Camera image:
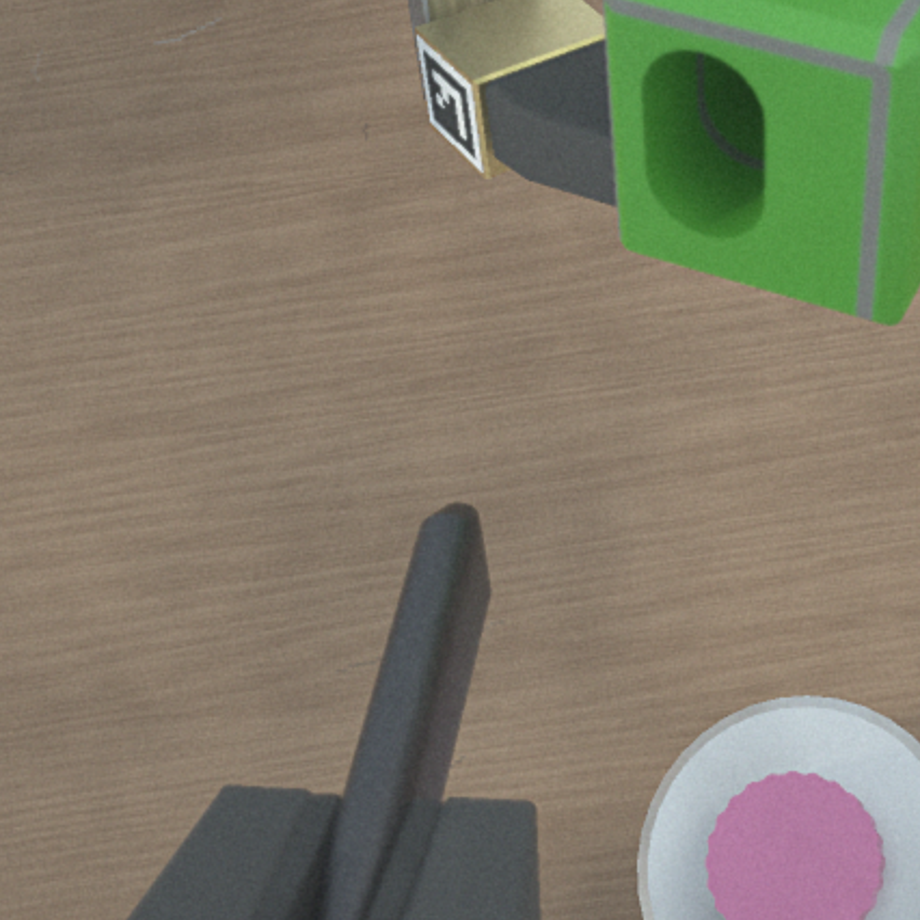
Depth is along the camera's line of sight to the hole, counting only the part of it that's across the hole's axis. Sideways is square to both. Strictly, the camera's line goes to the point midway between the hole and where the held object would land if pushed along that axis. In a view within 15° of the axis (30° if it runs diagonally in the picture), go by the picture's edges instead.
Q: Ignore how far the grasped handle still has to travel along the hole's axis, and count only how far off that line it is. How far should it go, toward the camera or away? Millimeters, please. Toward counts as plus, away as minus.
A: +33.7 mm
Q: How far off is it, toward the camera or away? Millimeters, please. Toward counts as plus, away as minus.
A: -33.7 mm
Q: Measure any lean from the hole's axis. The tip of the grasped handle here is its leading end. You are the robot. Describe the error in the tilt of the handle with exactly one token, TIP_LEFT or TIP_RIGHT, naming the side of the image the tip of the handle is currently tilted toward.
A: TIP_LEFT
